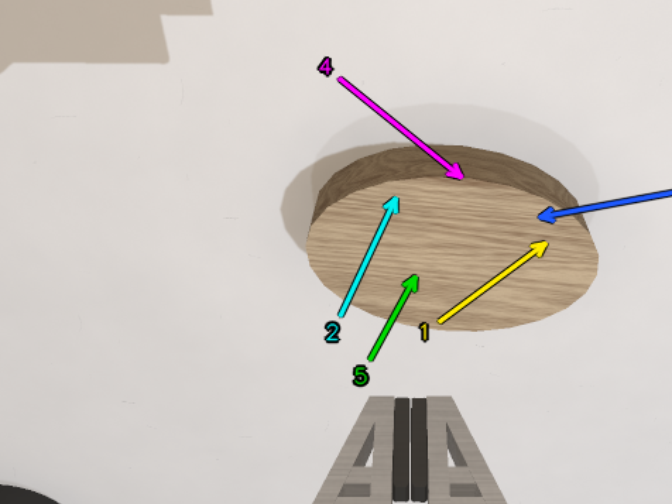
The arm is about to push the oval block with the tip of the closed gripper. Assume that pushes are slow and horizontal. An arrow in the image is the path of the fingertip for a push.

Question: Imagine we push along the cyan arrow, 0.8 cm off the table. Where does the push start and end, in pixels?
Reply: From [340, 315] to [395, 199]

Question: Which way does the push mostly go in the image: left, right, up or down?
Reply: up

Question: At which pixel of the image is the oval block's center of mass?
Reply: [452, 241]

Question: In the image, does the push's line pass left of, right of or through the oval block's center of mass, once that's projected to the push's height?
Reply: Left of it

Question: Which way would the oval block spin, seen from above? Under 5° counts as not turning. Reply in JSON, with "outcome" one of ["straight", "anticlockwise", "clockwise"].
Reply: {"outcome": "clockwise"}
